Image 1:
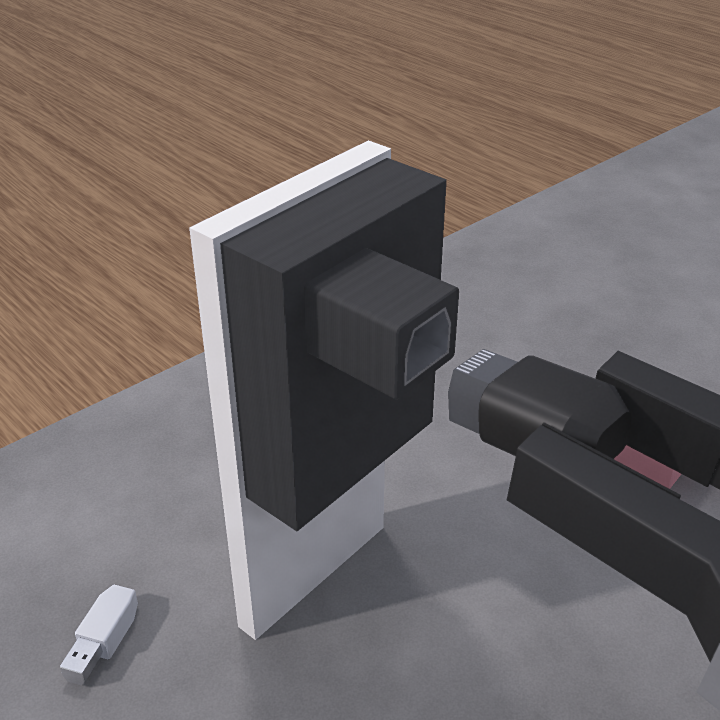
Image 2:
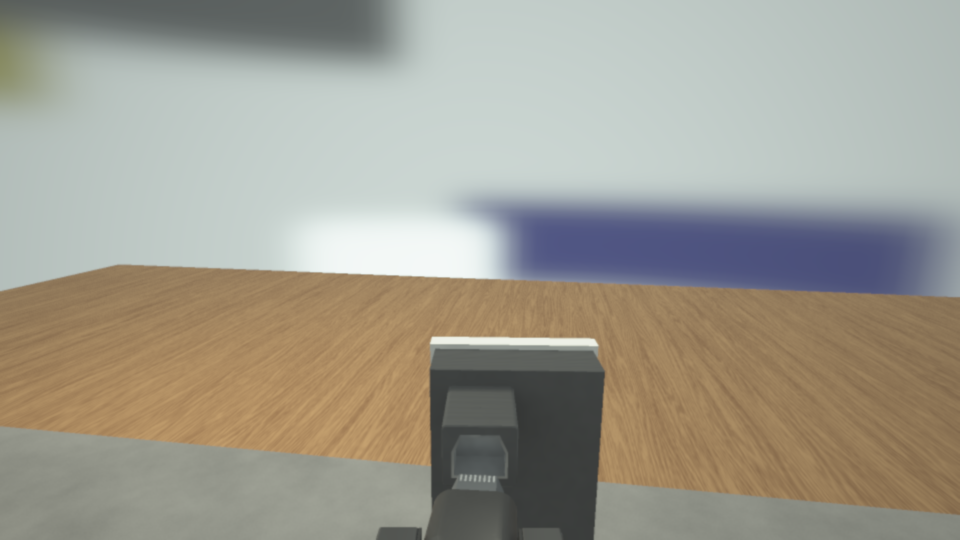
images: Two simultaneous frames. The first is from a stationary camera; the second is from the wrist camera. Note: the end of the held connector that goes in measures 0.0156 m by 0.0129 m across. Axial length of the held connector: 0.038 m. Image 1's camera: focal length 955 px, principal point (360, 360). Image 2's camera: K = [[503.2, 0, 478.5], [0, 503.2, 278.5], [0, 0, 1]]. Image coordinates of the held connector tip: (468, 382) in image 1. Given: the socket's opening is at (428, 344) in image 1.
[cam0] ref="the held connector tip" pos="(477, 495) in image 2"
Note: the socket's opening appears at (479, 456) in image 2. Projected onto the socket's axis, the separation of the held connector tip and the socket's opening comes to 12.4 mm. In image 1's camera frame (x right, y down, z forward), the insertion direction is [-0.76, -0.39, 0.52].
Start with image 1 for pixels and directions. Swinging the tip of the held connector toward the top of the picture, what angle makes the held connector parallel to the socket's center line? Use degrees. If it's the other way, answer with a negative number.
3
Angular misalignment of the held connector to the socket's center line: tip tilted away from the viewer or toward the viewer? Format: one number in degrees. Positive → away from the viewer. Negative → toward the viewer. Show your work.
Tip at (468, 382)
30 mm back along its center line: (580, 427)
If it were straight, that would be at (582, 438)
The difference has a component of 5.3 px toward the viewer
At about 1.48 px/mm, that's 5.3 / 1.48 = 3.6 mm
Its tail end leans asin(3.6 / 30) = 7° that way, so its tip points away from the viewer
=> 7
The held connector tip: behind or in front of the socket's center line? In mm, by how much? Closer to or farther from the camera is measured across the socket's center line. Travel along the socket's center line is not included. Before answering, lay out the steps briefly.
Image 1: tip at (468, 382), socket at (428, 344)
Image 2: tip at (477, 495), socket at (479, 456)
Let g be the gap along the axis, d the offset away from image 1's camera, and s the offset downward in image 1
s ≈ 3.8 mm
In image 1 it looks 12.3 mm out along the axis: 0.88 g + 0.47 d = 12.3
In image 2 it looks -0.3 mm across the axis (right is positive): 0.75 d - 0.66 s = -0.3
Solving: g = 12.4 mm, d = 2.9 mm
=> behind, 2.9 mm
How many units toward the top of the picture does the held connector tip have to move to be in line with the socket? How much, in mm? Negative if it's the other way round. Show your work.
Tip at (468, 382), socket at (428, 344)
Gap along the axis ≈ 12.4 mm
Pushed straight in, it lands at (426, 361)
Its miss has a component of 16.1 px toward the bottom of the picture
Scale that way ≈ 4.21 px/mm
Offset = 16.1 / 4.21 = 3.8 mm
=> 3.8
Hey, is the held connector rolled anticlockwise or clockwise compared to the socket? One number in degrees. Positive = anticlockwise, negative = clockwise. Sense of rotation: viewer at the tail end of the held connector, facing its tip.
0
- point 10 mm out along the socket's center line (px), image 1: (462, 360)
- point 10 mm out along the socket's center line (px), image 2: (479, 476)
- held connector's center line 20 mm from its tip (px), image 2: (472, 537)
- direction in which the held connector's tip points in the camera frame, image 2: [0.06, -0.10, 0.99]
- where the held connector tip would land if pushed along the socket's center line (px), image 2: (478, 470)
